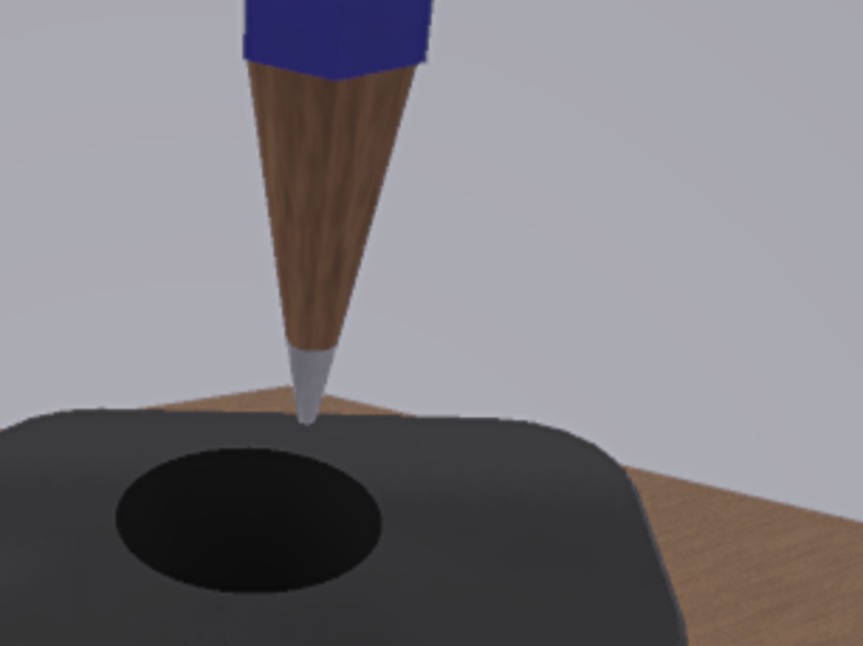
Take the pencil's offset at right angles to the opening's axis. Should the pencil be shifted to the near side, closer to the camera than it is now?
Yes
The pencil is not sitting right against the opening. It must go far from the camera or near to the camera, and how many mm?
Near to the camera, by 1.8 mm.
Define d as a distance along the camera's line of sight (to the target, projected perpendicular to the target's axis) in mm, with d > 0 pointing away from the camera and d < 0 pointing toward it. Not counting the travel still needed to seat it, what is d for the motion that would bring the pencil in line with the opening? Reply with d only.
-1.8
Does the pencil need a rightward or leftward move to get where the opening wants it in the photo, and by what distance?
Leftward, 3.0 mm
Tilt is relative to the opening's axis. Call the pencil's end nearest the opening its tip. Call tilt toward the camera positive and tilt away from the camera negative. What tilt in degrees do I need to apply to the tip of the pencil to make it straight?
+2°
